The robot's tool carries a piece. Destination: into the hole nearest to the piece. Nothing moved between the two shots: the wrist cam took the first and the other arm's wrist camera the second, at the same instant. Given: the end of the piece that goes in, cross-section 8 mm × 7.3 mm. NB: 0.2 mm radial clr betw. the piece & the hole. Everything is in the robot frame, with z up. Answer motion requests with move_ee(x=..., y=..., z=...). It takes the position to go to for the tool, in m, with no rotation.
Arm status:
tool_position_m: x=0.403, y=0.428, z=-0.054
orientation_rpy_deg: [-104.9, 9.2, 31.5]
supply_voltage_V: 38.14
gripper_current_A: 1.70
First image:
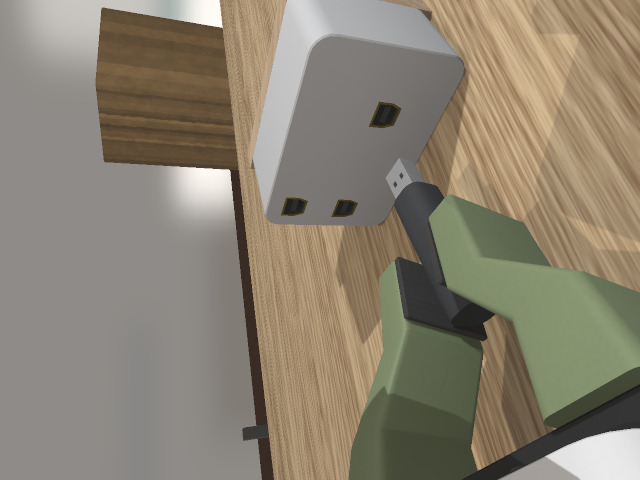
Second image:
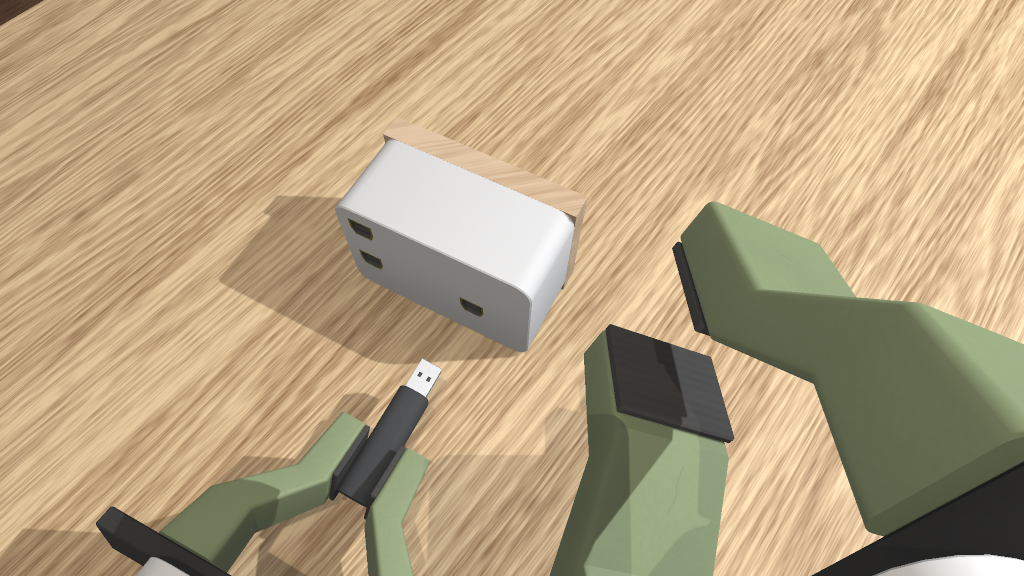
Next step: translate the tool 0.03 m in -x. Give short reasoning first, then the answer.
Now at x=0.403, y=0.428, z=-0.054
Move by x=-0.030, y=0.000, z=0.000
x: 0.403 - 0.030 = 0.373
y: 0.428 + 0.000 = 0.428
z: -0.054 + 0.000 = -0.054
=> move_ee(x=0.373, y=0.428, z=-0.054)
